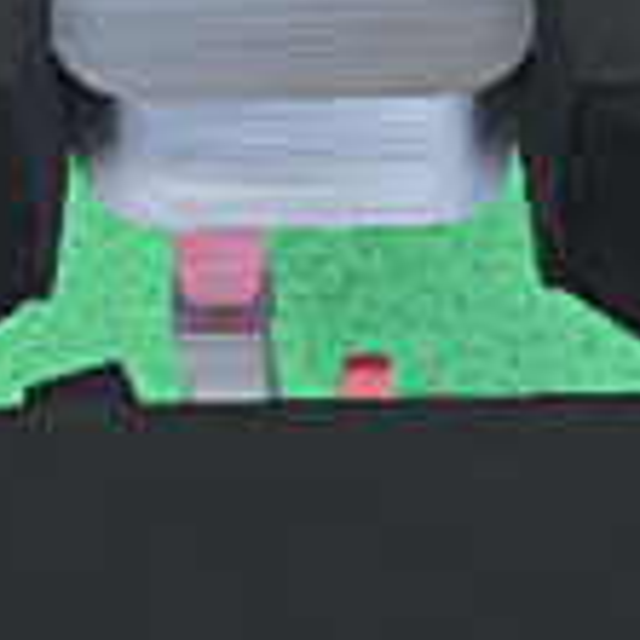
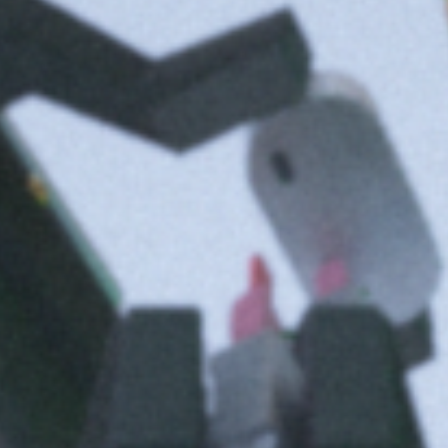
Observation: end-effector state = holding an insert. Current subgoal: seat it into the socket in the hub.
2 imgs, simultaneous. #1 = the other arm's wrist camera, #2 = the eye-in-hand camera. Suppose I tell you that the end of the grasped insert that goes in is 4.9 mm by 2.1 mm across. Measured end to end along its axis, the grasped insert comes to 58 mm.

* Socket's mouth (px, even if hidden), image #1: (430, 170)
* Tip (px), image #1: (366, 362)
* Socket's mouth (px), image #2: (282, 168)
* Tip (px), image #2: (261, 267)
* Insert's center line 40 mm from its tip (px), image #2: (257, 428)
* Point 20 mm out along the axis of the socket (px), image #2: (283, 213)
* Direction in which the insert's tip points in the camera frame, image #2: [-0.03, -0.56, 0.83]
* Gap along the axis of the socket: 20.8 mm
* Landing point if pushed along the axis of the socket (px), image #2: (262, 216)
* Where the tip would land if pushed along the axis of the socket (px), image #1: (373, 228)

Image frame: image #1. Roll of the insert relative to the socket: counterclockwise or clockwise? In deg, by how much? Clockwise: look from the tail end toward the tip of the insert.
Can't tell exactly from this view: probably between 19° clockwise and 11° counterclockwise. A closer look or another angle would help.

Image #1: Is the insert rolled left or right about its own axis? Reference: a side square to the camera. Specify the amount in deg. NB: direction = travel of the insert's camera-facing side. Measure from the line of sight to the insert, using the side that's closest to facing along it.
Can't tell exactly from this view: probably between 6° left and 23° right. I'd look again from closer, or from another side.

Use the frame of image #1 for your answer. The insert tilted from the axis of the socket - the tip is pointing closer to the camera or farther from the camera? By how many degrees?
Unclear from this view: somewhere between 4° closer and 26° farther. A closer look or another angle would help.

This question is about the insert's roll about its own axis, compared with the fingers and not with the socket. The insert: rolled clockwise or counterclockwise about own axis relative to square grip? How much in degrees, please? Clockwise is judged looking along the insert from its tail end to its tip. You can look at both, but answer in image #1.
Can't tell exactly from this view: probably between 21° counterclockwise and 50° counterclockwise. A closer look or another angle would help.

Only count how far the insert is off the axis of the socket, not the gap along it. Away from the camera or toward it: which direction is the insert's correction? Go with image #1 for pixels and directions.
Away from the camera.

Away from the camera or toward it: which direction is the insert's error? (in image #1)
Toward the camera.

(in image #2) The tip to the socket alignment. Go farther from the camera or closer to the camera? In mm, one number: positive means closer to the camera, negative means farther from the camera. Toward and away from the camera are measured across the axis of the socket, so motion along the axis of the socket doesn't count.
7.2

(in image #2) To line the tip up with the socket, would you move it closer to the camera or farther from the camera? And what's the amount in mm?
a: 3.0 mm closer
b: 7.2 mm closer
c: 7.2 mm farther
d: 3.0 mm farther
b
